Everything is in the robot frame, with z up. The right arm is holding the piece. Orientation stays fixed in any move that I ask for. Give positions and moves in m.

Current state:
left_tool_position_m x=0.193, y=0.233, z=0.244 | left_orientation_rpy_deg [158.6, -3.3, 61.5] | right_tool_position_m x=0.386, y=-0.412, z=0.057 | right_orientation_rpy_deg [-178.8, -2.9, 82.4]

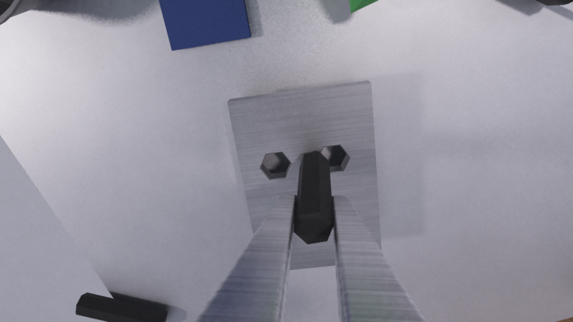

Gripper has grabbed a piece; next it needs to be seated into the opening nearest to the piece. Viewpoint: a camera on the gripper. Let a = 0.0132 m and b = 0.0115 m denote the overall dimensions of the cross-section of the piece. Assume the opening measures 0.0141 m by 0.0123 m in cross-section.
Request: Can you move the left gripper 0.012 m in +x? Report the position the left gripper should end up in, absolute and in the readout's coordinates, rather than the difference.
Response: x=0.205, y=0.233, z=0.244
